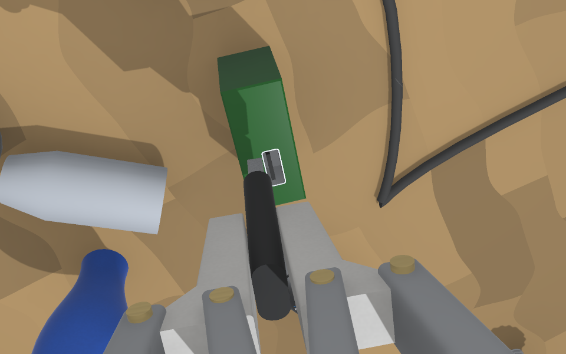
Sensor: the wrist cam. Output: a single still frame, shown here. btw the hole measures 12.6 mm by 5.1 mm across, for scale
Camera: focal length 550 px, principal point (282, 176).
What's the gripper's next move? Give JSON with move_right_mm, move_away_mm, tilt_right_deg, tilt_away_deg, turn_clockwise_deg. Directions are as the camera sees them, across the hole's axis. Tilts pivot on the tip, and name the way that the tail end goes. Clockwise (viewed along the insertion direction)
{"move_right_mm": 5.6, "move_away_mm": 2.6, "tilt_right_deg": 2, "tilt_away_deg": 0, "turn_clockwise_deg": -4}
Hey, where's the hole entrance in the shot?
(273, 167)
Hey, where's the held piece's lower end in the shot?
(257, 175)
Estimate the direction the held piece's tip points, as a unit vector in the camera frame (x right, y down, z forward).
[-0.10, -0.50, 0.86]
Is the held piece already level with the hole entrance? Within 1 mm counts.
No
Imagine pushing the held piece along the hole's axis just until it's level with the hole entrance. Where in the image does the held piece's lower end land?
(255, 164)
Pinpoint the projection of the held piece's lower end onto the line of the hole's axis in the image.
(276, 178)
